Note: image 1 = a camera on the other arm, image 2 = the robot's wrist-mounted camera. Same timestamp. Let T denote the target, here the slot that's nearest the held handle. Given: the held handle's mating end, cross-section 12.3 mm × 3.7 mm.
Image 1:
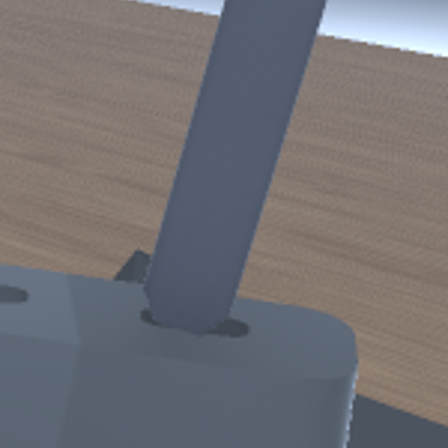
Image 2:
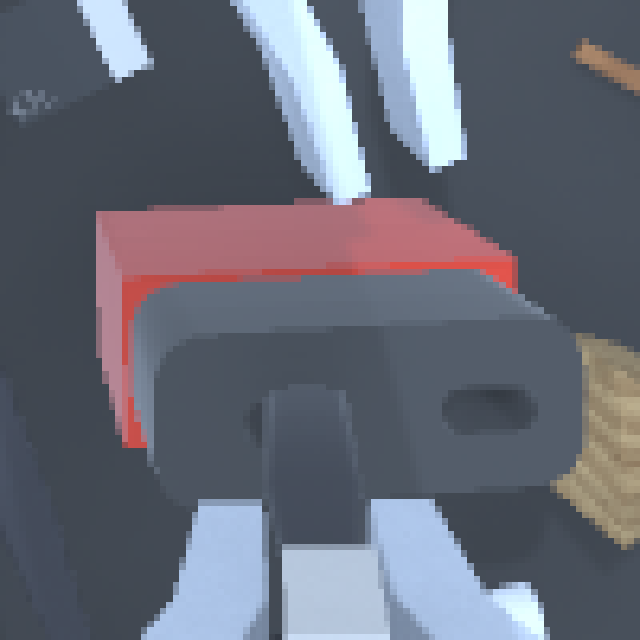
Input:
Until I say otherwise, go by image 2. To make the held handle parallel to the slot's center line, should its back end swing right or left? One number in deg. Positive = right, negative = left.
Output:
9
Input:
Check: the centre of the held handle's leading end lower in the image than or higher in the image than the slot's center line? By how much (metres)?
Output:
0.0043 m higher
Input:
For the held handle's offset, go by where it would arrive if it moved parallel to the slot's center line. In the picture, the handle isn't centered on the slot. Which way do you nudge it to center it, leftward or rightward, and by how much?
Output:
Leftward, 1.8 mm
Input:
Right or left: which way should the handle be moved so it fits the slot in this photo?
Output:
left
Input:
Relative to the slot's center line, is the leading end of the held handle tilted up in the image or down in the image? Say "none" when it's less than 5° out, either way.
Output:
none
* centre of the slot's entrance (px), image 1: (194, 322)
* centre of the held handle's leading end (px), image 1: (178, 326)
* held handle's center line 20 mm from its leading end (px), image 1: (218, 193)
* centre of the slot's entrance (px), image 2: (293, 422)
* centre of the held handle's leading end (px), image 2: (306, 395)
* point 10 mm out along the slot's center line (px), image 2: (305, 441)
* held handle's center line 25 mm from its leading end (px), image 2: (310, 442)
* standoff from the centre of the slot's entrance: 0.0007 m
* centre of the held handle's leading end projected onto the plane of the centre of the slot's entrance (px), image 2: (305, 394)
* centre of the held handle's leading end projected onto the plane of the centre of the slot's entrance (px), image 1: (178, 331)
